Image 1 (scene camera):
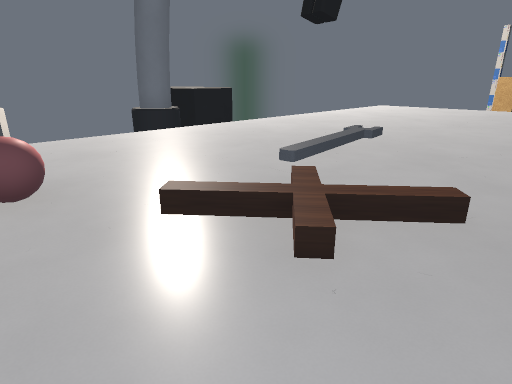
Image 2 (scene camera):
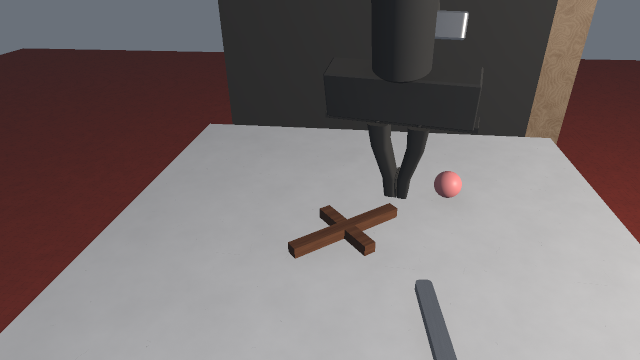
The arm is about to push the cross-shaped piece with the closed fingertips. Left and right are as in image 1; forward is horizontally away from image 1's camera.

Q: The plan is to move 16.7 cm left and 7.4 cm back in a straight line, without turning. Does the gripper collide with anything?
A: No.
